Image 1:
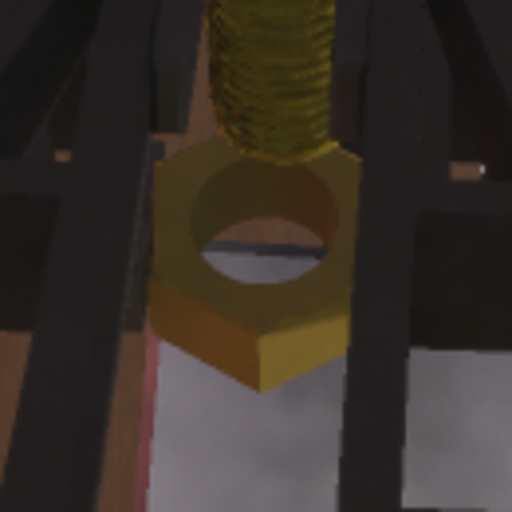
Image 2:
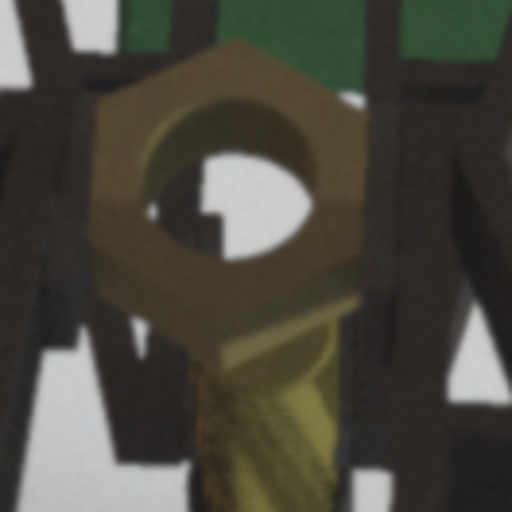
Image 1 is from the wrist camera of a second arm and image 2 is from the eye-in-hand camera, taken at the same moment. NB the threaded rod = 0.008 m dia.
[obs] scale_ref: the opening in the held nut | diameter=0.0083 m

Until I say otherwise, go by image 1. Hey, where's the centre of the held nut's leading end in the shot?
[264, 219]
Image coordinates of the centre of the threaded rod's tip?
[284, 103]
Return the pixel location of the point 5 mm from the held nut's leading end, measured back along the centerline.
[265, 264]
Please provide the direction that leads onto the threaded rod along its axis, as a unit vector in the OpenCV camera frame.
[0.03, -0.56, -0.82]
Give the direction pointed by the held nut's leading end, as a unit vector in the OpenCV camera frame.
[0.03, -0.56, -0.82]
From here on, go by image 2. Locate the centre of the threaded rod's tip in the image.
[262, 324]
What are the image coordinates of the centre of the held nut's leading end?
[232, 233]
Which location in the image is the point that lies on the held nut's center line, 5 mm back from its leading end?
[229, 191]
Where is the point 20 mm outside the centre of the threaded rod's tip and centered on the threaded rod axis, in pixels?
[255, 167]
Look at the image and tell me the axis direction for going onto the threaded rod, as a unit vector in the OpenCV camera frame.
[-0.01, 0.40, 0.92]
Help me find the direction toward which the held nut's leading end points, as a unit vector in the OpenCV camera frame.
[-0.01, 0.40, 0.92]
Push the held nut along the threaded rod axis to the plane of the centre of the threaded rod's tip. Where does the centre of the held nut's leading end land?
[238, 324]
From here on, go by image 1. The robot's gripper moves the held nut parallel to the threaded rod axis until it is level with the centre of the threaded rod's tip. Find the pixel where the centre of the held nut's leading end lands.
[260, 101]
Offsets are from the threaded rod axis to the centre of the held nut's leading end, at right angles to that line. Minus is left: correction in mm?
1.3 mm
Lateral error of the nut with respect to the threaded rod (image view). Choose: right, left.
Left
